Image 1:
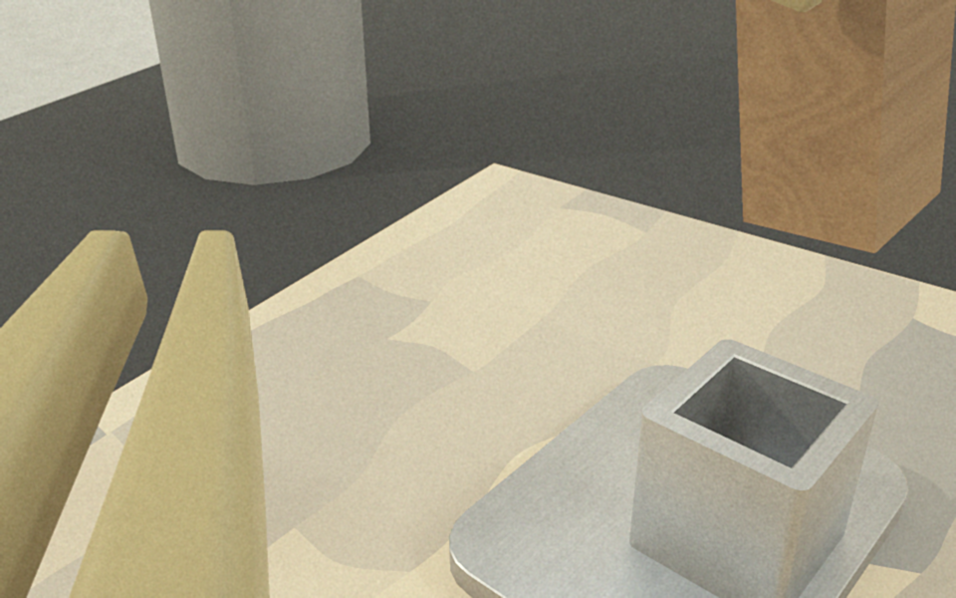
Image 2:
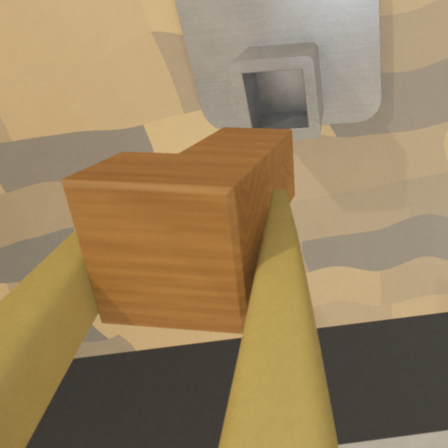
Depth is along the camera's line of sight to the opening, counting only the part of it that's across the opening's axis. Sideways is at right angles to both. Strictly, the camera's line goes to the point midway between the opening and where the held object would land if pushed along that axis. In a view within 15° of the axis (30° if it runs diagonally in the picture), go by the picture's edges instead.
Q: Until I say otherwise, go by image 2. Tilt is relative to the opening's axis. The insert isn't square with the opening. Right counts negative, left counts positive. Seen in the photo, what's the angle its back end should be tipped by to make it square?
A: -9°
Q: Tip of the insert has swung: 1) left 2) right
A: 2
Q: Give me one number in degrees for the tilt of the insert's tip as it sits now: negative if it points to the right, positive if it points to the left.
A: -9°
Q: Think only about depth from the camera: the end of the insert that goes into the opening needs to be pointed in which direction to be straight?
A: Toward the camera
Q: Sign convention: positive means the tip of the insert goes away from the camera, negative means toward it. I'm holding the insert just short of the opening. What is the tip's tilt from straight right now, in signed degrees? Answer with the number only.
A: 3
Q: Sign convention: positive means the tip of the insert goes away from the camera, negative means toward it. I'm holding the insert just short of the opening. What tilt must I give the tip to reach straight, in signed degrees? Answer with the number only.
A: -3
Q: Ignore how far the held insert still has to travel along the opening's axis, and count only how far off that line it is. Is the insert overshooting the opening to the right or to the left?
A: right
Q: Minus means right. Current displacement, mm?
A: -3.5 mm
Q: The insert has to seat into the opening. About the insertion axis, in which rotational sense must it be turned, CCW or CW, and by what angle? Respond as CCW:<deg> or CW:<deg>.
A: CCW:4
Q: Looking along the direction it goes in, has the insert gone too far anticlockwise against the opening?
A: No
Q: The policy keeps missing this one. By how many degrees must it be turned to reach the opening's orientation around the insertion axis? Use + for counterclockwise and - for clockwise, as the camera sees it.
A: 4°
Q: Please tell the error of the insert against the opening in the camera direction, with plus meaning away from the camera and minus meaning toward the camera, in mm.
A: +6.0 mm
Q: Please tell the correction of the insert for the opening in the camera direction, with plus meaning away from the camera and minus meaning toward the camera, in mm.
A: -6.0 mm
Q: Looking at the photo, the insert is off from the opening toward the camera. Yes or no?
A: No
